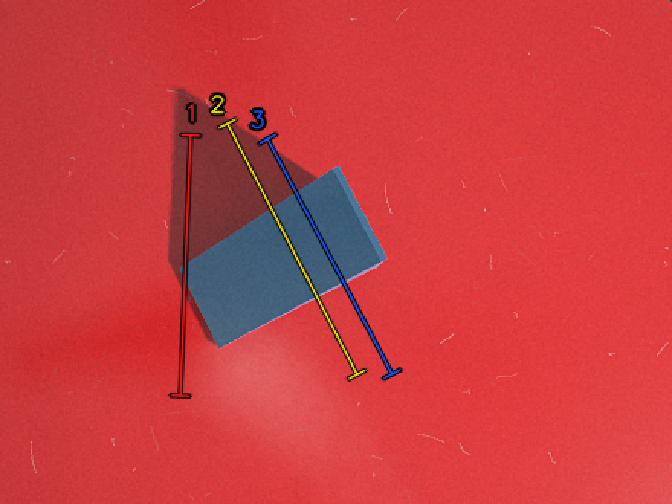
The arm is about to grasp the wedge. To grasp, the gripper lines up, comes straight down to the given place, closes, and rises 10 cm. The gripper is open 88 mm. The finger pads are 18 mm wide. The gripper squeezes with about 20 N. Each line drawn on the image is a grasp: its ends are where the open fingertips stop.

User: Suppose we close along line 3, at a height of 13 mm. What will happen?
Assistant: It's held firmly, and lifts cleanly.
